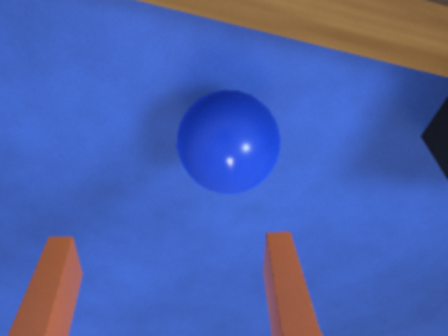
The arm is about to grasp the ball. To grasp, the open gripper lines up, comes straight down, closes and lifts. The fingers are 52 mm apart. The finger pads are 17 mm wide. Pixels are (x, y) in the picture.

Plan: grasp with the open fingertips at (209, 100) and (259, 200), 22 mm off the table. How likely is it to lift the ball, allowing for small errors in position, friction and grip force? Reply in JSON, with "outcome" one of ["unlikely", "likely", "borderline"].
{"outcome": "likely"}
